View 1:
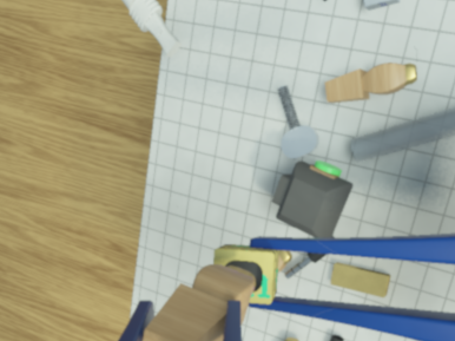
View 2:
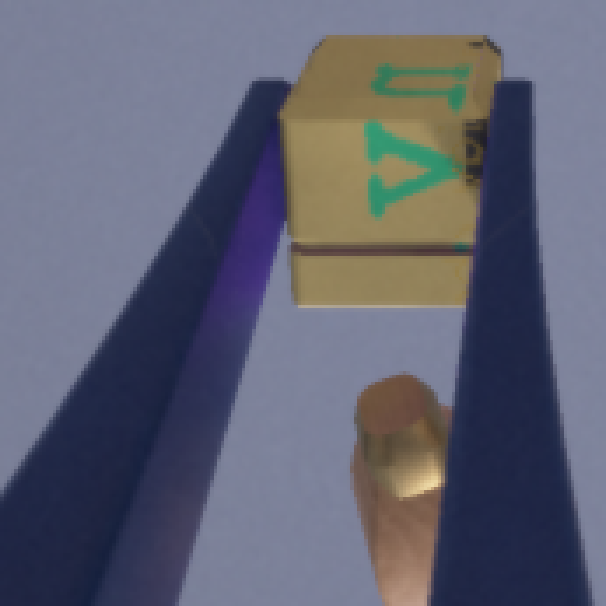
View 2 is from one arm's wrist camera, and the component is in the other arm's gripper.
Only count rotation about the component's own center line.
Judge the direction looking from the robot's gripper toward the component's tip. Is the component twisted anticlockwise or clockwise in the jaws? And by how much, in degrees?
16° clockwise

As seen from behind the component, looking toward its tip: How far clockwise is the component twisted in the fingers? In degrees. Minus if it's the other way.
16

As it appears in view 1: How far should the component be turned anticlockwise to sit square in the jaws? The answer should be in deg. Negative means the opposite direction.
16
